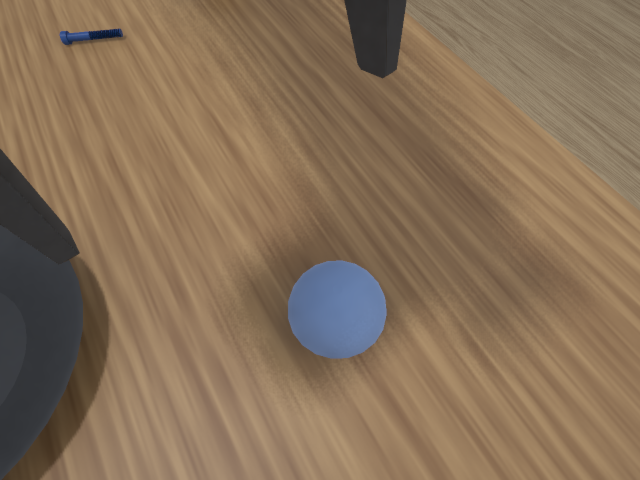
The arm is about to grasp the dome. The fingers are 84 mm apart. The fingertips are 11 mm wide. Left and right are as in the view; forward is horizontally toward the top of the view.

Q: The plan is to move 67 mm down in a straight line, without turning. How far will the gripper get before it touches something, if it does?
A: All the way
